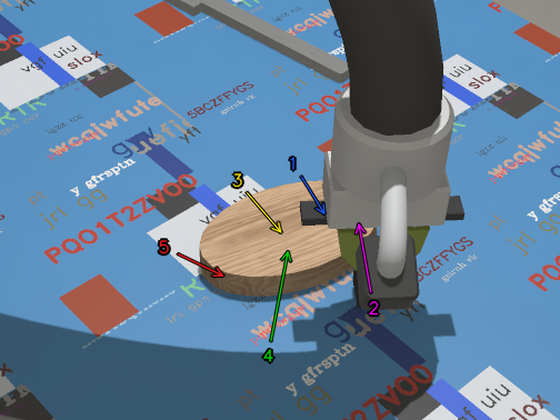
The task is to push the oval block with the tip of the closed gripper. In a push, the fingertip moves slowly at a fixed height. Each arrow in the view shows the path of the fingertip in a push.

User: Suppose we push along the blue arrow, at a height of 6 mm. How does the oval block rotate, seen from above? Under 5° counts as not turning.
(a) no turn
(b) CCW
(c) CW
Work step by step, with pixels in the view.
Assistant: The push goes from [301, 176] to [324, 213].
In the view, it goes mostly down.
The center of mass is at [290, 236].
The push's line passes right of the center of mass.
Pushing down, right of the center of mass, turns it clockwise.
Answer: c
